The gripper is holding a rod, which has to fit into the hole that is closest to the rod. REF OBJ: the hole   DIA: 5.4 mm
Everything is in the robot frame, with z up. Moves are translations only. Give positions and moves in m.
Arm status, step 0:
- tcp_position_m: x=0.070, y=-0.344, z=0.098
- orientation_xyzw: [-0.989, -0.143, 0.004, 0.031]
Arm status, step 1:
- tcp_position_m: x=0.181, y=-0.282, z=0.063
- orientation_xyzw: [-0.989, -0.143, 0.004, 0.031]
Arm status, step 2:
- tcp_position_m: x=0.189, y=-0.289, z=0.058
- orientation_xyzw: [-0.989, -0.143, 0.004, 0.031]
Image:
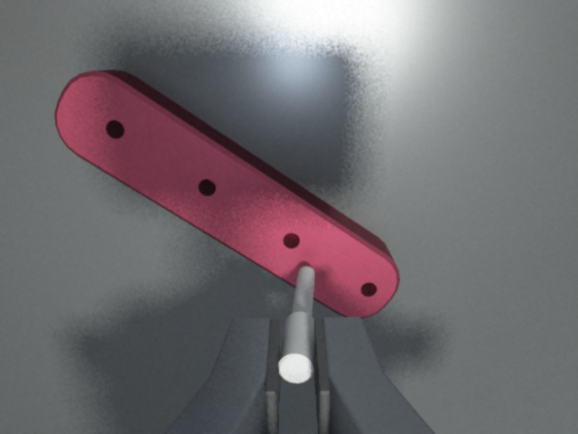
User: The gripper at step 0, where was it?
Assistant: x=0.070, y=-0.344, z=0.098

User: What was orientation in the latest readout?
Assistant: [-0.989, -0.143, 0.004, 0.031]

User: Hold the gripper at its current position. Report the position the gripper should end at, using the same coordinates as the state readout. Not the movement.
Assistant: x=0.189, y=-0.289, z=0.058
